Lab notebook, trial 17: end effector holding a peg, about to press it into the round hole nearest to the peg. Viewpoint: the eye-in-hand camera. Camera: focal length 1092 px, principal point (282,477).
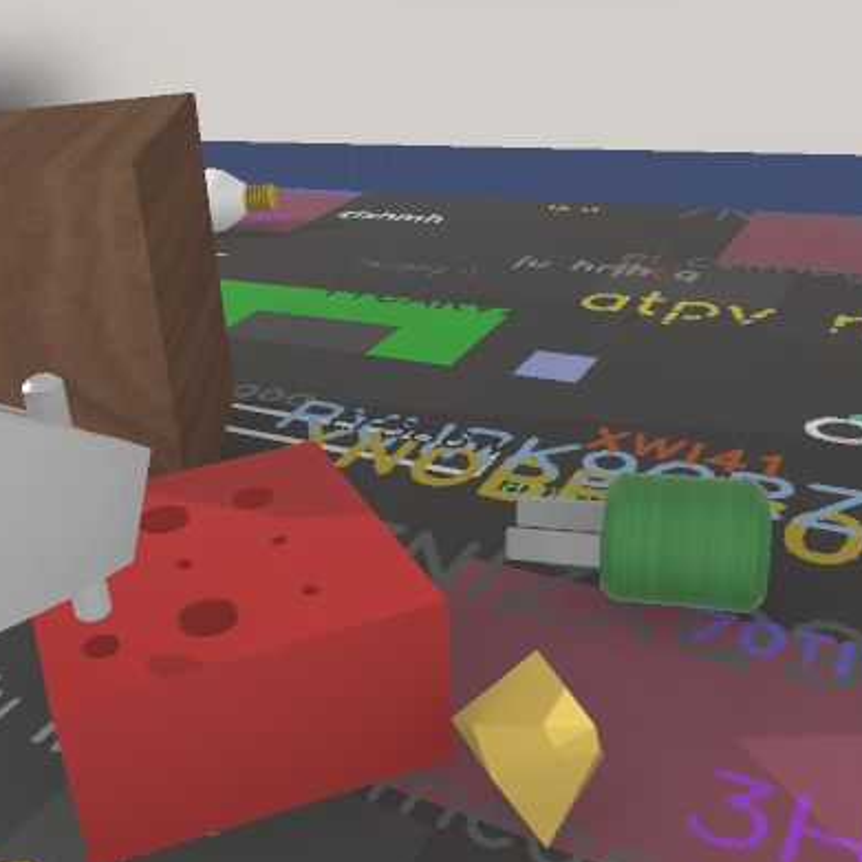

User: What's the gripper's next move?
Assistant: It's lined up and straight, so guide it straight in.
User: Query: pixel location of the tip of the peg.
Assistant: (94,615)
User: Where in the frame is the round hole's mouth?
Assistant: (101,645)
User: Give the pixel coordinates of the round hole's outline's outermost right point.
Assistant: (120,640)
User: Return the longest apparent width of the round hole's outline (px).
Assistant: 40
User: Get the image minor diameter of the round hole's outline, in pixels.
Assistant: 22
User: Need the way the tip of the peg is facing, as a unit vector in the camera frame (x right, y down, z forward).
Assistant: [0.11, 0.88, 0.47]
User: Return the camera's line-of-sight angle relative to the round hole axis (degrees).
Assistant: 55.3
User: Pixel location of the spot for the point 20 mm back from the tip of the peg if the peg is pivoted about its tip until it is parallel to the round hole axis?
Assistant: (67,495)
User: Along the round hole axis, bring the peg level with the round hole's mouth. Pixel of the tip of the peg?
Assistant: (101,645)
